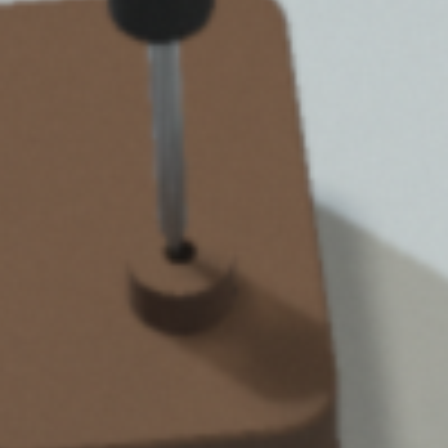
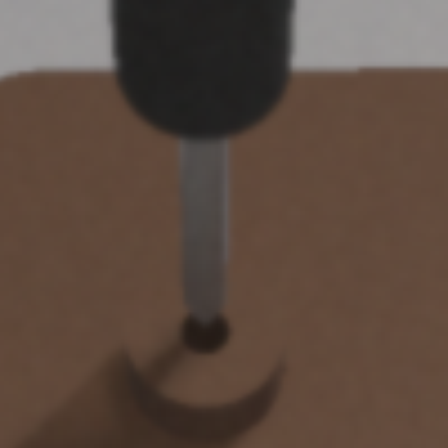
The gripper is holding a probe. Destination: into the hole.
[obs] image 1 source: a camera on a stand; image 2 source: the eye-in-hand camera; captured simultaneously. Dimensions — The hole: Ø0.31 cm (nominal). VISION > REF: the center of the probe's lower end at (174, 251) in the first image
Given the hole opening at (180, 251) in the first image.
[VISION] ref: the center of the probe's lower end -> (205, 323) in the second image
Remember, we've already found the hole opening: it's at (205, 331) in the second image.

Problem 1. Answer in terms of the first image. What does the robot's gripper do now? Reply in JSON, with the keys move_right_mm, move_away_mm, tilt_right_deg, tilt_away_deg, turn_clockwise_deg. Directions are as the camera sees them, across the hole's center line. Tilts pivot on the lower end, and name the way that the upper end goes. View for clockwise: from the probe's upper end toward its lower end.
{"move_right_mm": 0.5, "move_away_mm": 0.0, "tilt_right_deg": 0, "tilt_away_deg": 0, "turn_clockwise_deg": 0}
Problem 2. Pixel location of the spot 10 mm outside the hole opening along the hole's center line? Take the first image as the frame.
(176, 181)
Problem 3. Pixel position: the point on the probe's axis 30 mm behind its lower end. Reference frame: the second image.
(203, 97)
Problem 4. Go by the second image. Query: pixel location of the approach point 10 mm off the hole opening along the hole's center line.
(204, 264)
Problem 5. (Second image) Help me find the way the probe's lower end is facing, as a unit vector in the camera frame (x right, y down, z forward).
[-0.03, 0.29, 0.96]
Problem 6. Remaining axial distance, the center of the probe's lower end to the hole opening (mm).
0.2 mm
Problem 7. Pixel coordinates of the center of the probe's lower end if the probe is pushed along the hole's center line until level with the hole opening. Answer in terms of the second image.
(205, 324)
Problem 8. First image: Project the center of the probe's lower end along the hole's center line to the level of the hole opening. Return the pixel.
(174, 252)
